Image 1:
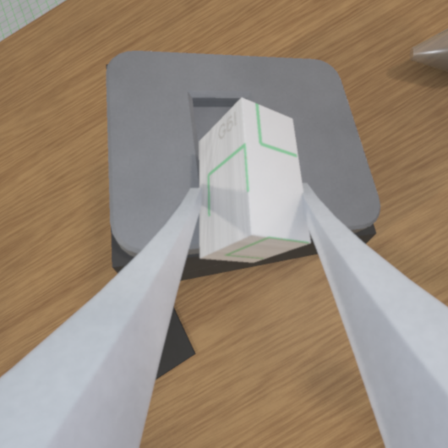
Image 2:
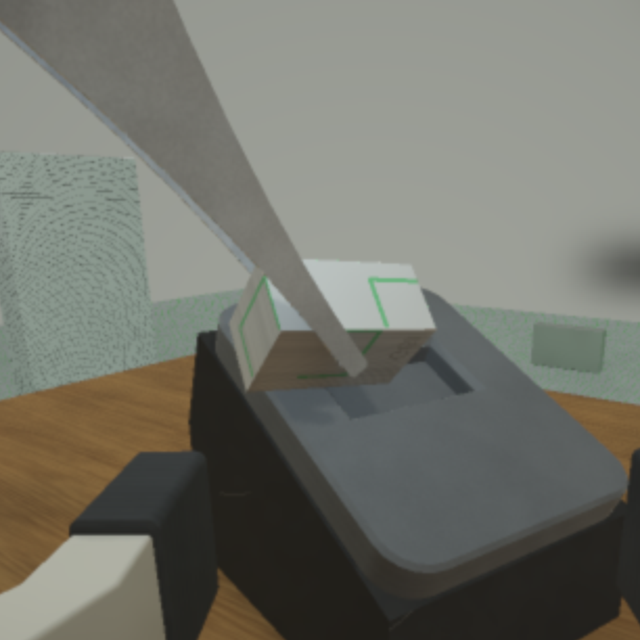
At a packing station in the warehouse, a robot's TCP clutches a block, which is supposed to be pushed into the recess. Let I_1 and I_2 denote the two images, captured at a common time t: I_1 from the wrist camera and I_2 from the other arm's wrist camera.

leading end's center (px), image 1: (225, 200)
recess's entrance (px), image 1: (228, 142)
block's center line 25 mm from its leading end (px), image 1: (269, 171)
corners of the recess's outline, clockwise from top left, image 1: (192, 94), (247, 95), (267, 192), (206, 197)
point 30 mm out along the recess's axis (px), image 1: (246, 94)
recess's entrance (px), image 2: (396, 373)
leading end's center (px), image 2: (311, 355)
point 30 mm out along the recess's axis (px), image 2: (426, 285)
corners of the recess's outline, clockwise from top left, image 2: (310, 360), (432, 340), (477, 386), (353, 414)
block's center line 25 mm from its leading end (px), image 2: (347, 300)
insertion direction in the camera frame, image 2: [-0.25, 0.75, 0.62]
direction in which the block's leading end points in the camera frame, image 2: [-0.43, 0.46, 0.78]
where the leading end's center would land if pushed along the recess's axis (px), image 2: (307, 373)
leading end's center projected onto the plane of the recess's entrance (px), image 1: (222, 206)

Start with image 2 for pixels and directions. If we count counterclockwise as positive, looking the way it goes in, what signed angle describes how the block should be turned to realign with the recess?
7°

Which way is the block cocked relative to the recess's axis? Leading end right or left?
left

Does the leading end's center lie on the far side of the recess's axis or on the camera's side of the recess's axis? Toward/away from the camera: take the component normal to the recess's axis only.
camera's side

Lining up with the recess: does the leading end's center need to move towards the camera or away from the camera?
away

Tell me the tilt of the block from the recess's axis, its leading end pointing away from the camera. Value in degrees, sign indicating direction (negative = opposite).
17

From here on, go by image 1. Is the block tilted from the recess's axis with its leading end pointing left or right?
left

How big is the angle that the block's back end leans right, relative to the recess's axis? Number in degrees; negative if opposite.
19
